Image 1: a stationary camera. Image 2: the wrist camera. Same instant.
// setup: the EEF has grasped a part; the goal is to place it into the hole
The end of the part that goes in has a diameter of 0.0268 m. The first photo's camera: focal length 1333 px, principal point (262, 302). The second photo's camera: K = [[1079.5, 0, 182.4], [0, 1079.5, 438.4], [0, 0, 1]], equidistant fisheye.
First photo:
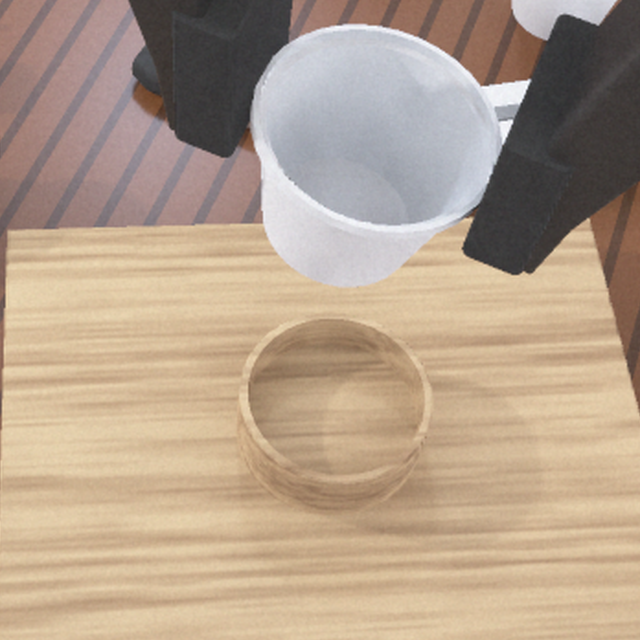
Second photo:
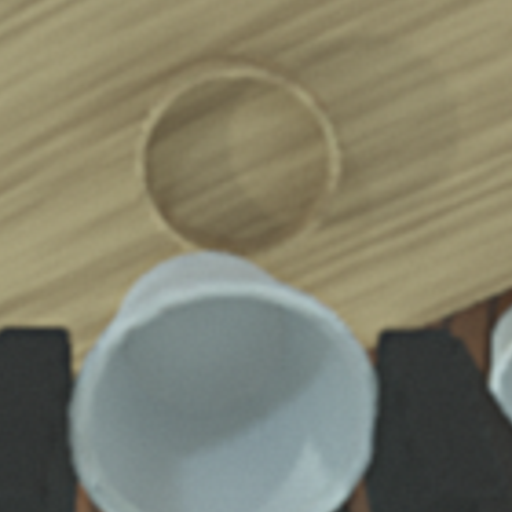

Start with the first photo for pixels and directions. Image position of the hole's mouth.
(336, 394)

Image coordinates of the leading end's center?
(338, 220)

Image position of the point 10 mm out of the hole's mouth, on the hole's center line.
(341, 371)

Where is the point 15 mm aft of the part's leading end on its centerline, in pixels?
(359, 170)

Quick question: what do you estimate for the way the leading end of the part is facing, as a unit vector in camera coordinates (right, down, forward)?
[-0.18, 0.49, 0.86]

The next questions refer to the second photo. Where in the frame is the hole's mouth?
(237, 167)

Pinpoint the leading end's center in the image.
(204, 336)

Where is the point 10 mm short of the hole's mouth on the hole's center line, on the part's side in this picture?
(238, 181)

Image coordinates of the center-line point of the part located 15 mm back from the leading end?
(215, 382)

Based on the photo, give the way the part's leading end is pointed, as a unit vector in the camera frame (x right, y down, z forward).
[-0.08, -0.50, 0.86]

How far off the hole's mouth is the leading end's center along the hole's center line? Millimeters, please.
69.7 mm

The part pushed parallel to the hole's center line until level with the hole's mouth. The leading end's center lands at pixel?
(212, 197)

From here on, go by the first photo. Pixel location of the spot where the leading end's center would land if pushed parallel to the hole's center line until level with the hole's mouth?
(303, 409)

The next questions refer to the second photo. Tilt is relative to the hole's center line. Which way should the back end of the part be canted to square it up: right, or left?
It should be canted left.

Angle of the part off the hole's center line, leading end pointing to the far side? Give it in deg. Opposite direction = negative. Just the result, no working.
0

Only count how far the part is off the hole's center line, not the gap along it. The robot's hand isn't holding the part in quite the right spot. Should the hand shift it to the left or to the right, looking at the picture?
It should shift it to the right.

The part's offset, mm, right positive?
-5.2 mm

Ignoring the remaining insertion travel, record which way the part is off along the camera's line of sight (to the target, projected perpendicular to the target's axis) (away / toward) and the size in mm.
Away, 6.6 mm
